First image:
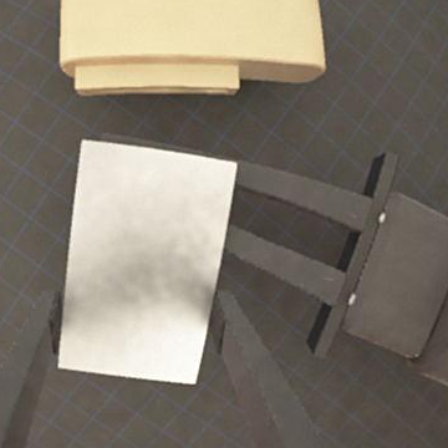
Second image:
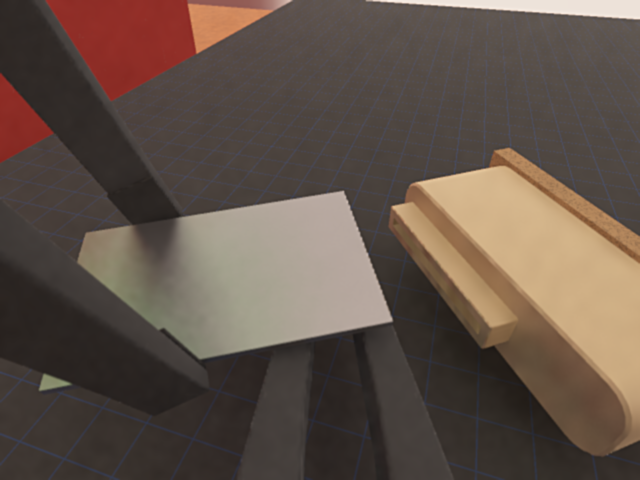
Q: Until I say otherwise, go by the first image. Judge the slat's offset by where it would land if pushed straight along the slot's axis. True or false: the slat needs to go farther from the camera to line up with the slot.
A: True

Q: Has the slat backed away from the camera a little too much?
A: No

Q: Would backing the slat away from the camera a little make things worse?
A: No

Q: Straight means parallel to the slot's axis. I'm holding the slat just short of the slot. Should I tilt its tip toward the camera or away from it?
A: Away from the camera.

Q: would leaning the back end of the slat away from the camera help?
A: no

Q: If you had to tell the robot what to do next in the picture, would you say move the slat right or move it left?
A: I'd say move it left.

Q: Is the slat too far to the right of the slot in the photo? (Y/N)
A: Y

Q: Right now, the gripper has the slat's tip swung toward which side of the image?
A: Right
